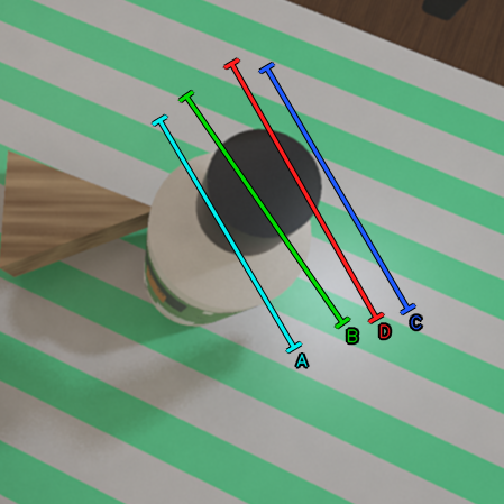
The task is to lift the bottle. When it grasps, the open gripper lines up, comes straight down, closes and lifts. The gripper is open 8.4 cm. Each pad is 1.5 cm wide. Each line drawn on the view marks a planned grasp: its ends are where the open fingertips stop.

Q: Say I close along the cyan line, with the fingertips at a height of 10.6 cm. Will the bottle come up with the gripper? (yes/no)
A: yes
